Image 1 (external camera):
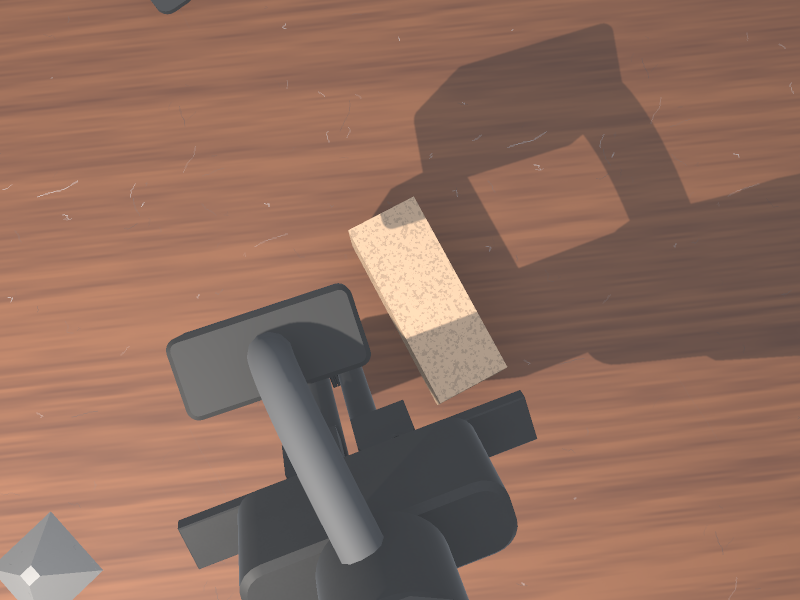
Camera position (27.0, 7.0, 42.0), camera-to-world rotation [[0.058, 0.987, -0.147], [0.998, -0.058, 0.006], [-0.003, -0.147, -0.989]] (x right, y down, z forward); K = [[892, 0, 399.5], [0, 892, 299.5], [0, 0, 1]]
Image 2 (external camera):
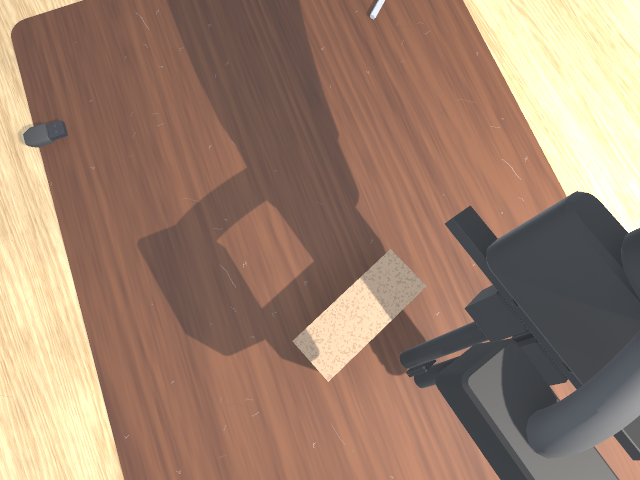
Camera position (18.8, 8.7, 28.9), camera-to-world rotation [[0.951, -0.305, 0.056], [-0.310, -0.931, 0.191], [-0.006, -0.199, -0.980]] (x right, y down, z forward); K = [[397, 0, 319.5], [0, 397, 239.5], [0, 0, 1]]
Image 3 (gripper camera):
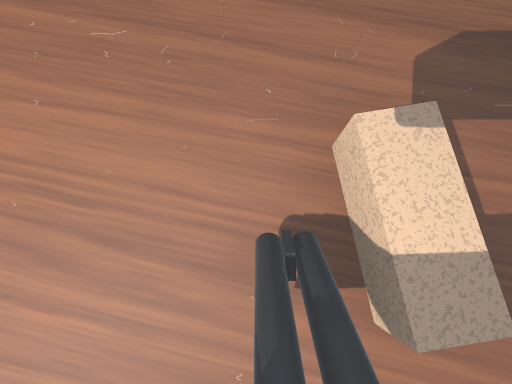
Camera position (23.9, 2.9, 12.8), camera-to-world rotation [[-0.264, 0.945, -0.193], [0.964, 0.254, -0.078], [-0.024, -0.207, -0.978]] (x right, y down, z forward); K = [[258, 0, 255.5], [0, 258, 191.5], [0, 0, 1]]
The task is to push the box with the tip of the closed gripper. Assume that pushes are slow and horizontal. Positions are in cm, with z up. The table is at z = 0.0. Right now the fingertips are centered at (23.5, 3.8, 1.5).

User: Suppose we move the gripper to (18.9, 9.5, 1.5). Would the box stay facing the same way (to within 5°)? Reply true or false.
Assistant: false

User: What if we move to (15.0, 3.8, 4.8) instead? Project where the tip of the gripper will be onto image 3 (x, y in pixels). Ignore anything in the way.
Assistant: (350, 11)
